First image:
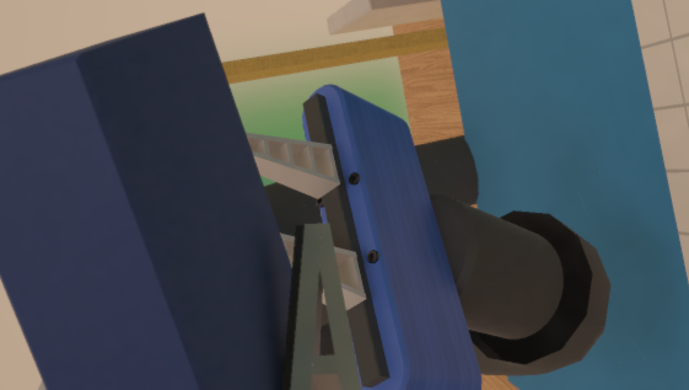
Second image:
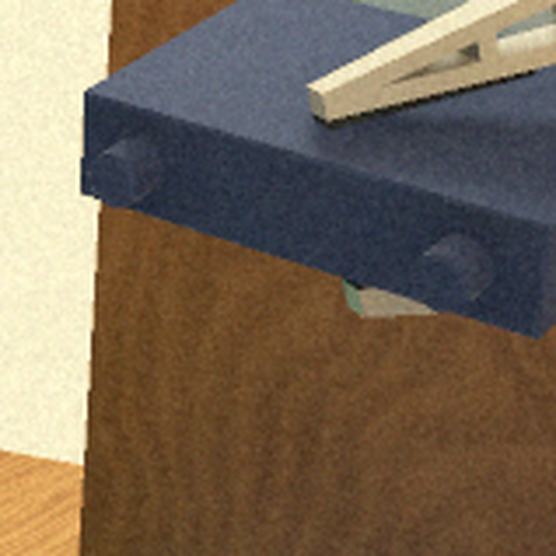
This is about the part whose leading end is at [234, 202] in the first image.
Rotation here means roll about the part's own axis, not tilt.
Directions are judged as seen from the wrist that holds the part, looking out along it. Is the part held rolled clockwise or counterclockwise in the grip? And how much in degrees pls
counterclockwise, 16 degrees

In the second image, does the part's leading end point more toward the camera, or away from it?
toward

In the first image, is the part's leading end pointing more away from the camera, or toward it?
away

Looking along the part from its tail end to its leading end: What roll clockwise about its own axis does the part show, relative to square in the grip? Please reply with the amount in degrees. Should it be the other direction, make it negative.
-16
